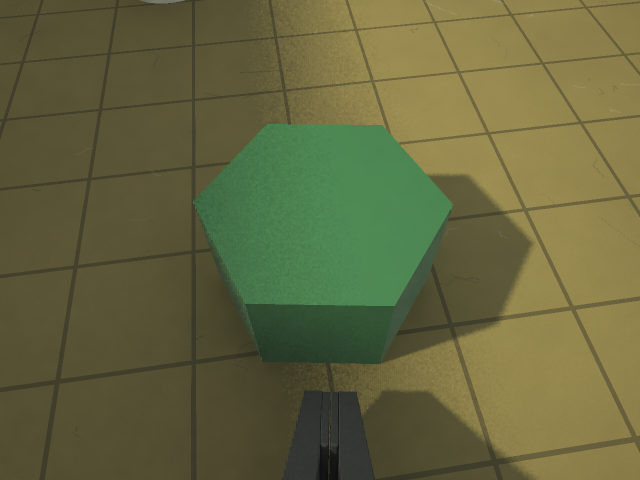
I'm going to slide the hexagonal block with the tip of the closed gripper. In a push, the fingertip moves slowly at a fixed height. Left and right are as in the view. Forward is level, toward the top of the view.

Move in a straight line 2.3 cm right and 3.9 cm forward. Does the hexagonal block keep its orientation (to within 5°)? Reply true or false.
false
